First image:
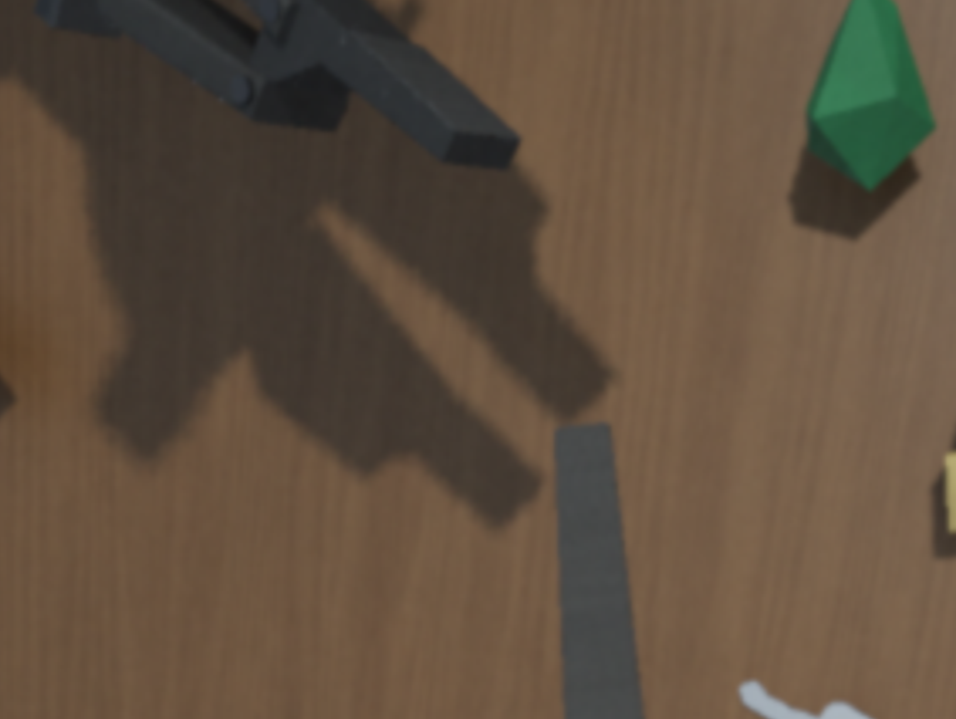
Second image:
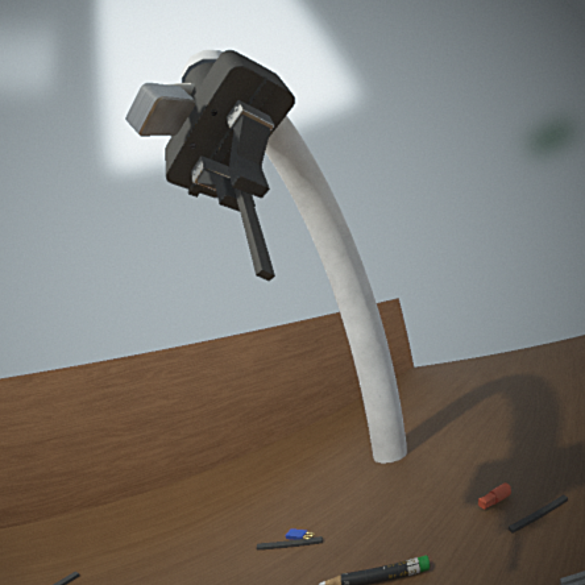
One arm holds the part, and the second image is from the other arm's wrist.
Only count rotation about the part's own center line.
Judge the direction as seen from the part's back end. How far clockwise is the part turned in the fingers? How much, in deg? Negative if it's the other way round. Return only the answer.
-6
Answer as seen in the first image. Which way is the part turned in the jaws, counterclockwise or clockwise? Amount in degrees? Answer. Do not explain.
counterclockwise, 6°
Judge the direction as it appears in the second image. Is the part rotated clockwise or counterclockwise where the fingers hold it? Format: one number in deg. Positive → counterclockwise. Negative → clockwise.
-6
